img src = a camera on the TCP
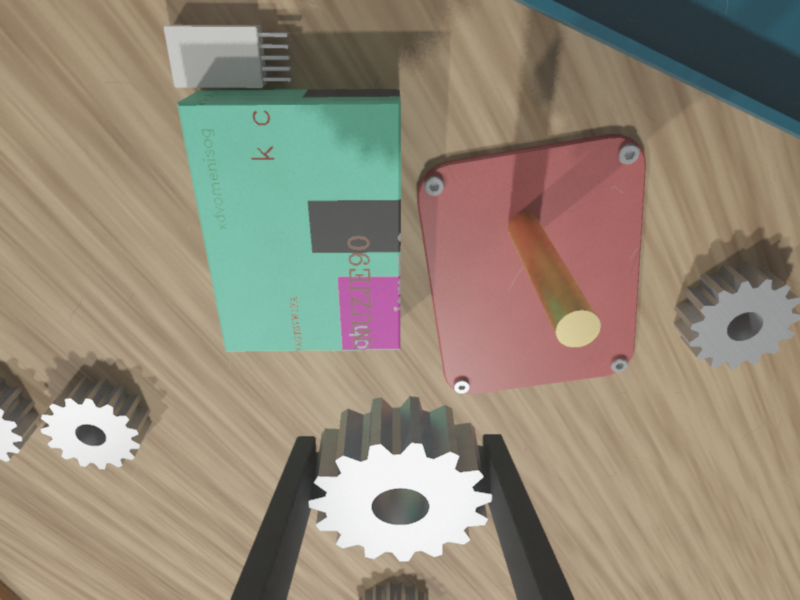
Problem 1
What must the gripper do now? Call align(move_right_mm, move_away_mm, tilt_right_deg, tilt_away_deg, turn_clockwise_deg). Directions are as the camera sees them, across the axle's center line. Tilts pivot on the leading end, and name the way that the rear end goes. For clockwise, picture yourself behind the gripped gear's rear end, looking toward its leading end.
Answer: align(41.0, -8.4, 1, -2, 0)
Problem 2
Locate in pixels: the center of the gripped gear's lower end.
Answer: [399, 457]
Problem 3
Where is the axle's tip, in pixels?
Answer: [578, 329]
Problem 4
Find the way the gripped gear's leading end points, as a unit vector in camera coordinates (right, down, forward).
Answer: [0.00, -0.53, 0.85]
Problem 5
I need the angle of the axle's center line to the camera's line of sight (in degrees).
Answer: 38 degrees
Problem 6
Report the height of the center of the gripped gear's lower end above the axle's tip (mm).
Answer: 17.0 mm
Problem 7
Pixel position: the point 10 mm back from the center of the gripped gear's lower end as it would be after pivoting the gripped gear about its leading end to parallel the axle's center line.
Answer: [400, 499]
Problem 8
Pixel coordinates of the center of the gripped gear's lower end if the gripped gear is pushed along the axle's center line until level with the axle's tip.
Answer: [398, 400]
